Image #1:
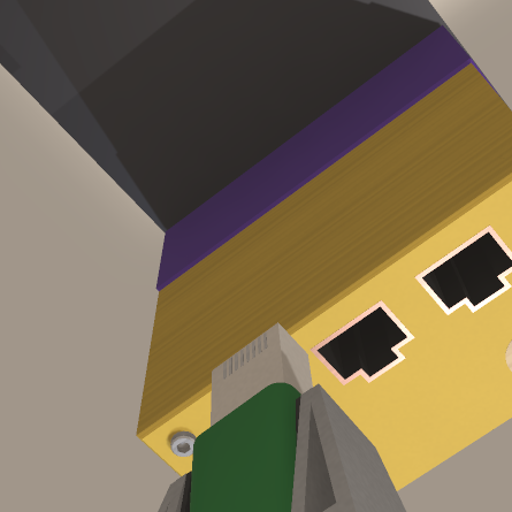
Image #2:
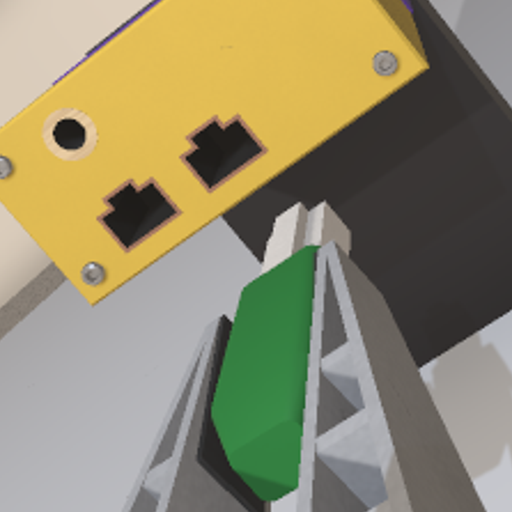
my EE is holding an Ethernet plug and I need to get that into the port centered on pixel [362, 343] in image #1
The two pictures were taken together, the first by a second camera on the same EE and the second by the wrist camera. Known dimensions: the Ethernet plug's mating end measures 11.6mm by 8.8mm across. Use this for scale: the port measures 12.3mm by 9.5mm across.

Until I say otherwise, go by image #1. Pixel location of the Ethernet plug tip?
(259, 361)
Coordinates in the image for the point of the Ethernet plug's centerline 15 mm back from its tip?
(264, 438)
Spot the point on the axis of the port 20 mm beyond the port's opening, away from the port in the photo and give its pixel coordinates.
(383, 437)
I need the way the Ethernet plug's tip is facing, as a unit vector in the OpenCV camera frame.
[-0.07, -0.29, 0.96]
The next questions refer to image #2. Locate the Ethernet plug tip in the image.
(309, 234)
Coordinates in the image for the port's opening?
(223, 154)
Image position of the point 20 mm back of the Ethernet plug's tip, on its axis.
(298, 318)
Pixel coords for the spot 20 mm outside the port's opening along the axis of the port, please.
(199, 210)
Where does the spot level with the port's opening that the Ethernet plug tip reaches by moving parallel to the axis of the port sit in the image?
(313, 195)
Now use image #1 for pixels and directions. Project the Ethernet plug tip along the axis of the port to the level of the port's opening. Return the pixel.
(258, 305)
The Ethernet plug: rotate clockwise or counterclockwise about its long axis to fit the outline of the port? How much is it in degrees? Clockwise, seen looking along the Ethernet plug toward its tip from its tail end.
0°
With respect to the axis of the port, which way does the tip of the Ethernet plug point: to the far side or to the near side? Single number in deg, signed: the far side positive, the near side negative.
2
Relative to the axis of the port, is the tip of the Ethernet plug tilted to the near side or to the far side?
far side
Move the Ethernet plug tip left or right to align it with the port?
right
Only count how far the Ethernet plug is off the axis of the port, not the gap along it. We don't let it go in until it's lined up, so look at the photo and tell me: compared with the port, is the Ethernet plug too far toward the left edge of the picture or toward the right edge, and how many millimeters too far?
Toward the left edge, 15.2 mm
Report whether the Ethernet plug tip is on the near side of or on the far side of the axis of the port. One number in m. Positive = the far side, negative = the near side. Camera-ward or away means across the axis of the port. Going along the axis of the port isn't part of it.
-0.0093
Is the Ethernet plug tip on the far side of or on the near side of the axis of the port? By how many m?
0.0093 m to the near side
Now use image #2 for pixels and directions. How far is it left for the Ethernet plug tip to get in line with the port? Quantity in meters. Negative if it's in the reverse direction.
0.0175
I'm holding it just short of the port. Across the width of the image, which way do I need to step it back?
To the left.
